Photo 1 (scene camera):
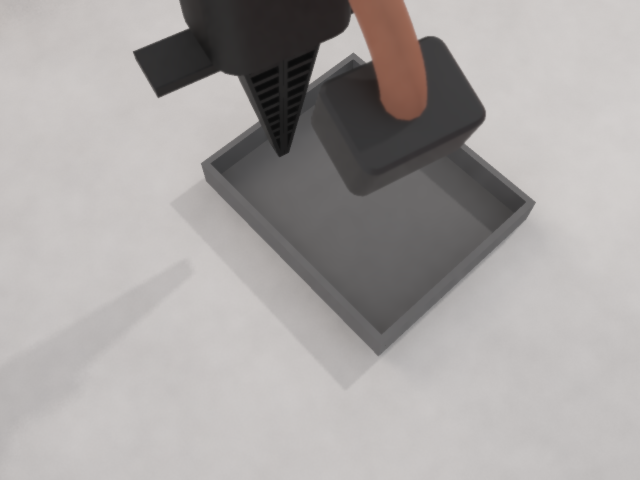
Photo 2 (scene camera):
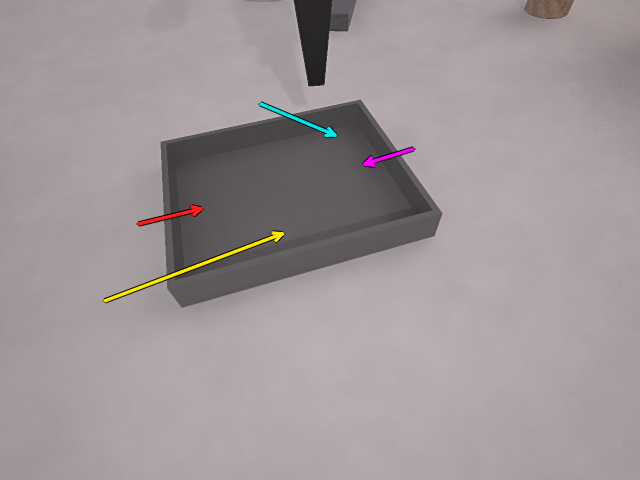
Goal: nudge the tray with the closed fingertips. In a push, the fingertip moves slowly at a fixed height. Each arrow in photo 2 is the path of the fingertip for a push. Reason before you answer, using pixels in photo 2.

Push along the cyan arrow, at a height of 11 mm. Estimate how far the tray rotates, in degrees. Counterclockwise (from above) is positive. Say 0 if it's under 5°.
Center of mass: (287, 190)
Path: (260, 104) to (334, 134)
Looking along the push, its line passes 62 mm left of the center of mass.
Pushing on the left turns it clockwise.
Answer: -16
